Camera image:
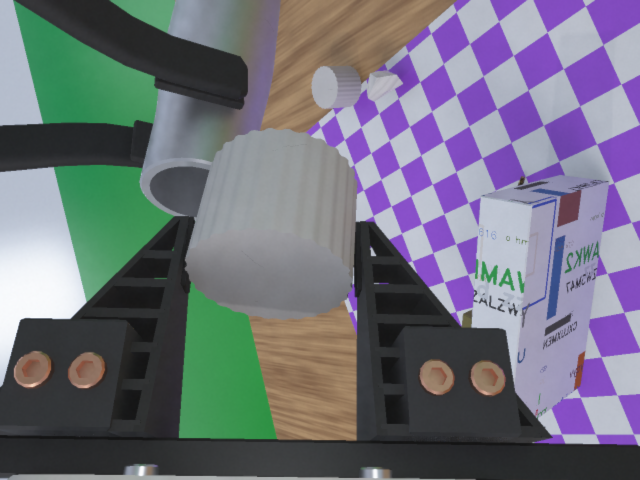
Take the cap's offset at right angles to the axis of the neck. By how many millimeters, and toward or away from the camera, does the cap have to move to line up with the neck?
12 mm away from the camera.
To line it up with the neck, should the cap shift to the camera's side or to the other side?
the other side
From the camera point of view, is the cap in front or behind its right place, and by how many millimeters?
In front, 12 mm
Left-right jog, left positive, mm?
19 mm
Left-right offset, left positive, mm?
-19 mm
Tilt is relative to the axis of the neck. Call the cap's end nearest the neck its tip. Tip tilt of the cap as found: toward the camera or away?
As found, the tip is tilted 6° away from the camera.
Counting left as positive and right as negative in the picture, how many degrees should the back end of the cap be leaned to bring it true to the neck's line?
-4°
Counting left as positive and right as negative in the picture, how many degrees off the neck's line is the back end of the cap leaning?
4°
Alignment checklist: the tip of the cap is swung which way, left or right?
right
